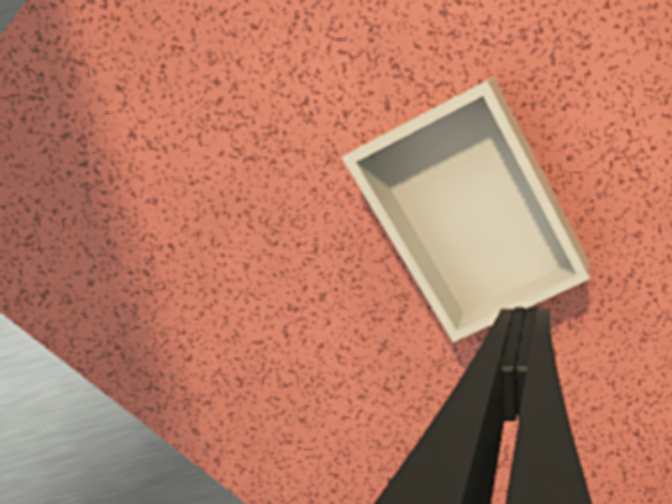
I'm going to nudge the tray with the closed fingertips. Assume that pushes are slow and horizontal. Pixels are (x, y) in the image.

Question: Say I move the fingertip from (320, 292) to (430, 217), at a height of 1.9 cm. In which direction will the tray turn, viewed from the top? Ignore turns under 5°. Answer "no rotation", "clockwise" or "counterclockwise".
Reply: clockwise
